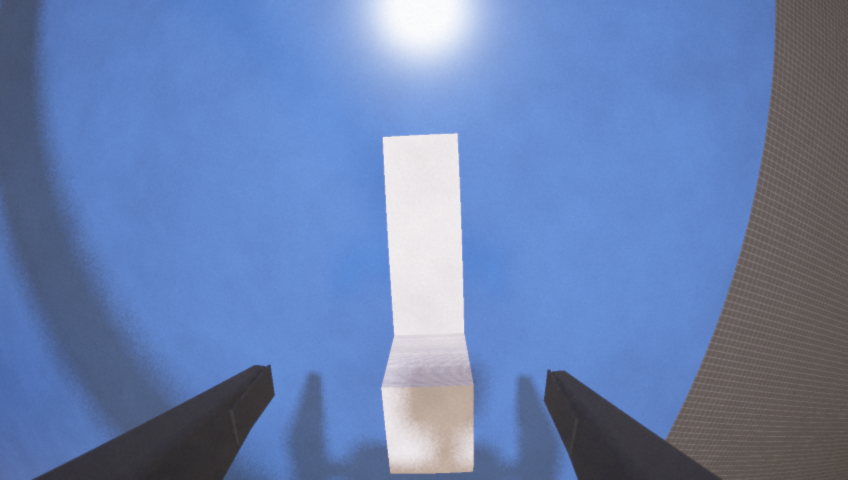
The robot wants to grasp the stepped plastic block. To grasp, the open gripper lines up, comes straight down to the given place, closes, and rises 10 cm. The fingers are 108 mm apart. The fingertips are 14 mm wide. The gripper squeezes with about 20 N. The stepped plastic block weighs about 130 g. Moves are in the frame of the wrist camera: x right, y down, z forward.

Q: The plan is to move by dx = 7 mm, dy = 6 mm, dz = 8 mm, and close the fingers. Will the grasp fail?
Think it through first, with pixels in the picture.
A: Open fingertips: (295, 389) and (554, 392)
Their height above the table: 63 mm
Way in: clear.
The fingers overlap it by 5 mm from their tips.
Width at the pads: 35 mm
Once gripped, the pads press on it head-on.
Weight: about 130 g
Center of mass: (429, 353), 3 mm horizontally from the middle of where it's gripped
The pads can hold that.
Answer: No

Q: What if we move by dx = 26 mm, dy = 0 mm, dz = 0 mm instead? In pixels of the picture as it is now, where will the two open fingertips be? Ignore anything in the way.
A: (336, 384) and (606, 380)

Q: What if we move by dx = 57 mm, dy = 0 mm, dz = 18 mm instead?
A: (414, 371) and (647, 361)

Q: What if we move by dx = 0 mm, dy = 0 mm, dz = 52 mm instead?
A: (306, 348) and (517, 351)

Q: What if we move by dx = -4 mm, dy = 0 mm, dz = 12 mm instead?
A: (273, 370) and (527, 376)

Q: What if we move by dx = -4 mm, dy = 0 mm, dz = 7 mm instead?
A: (268, 374) and (530, 380)

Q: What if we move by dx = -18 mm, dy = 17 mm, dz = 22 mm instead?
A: (255, 396) and (489, 407)

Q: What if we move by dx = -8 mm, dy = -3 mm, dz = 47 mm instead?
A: (288, 344) and (503, 348)

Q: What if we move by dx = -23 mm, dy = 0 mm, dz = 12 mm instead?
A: (234, 367) and (483, 378)
